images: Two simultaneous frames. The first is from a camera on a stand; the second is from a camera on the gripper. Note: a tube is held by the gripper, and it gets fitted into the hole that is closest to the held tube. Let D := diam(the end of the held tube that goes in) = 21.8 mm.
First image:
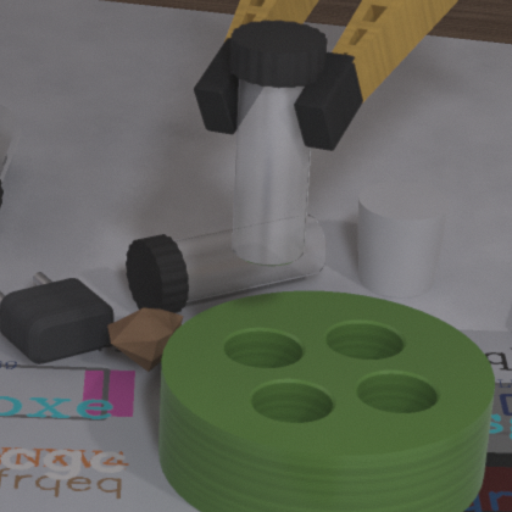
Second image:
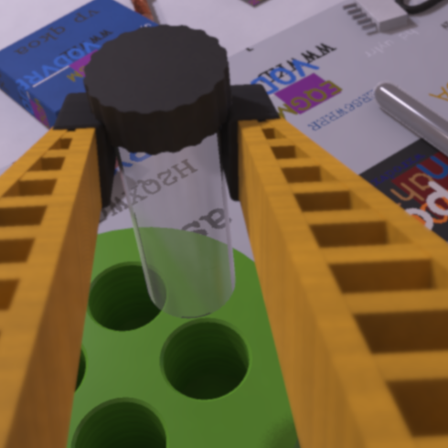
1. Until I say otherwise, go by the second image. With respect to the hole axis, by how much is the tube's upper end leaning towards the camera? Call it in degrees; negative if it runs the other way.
0
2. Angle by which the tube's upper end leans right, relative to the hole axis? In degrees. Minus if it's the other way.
1
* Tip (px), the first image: x=268, y=251
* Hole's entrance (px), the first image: x=263, y=347
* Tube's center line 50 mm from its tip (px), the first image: x=276, y=94
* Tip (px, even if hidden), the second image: x=191, y=283
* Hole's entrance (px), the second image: x=205, y=357
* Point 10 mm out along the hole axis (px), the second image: x=201, y=337
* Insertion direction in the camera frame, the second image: [0.14, 0.73, 0.67]
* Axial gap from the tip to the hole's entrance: 3.32 cm
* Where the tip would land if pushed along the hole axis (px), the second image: x=205, y=354
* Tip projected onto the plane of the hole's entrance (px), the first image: x=262, y=348
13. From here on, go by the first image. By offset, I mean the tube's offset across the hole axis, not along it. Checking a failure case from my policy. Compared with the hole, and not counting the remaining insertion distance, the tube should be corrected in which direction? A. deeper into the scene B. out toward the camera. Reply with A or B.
A
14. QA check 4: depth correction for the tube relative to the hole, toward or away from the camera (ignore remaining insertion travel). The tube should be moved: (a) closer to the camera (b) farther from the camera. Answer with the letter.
b
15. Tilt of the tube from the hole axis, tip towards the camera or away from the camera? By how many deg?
0°
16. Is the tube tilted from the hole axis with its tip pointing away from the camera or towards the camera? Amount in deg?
0°
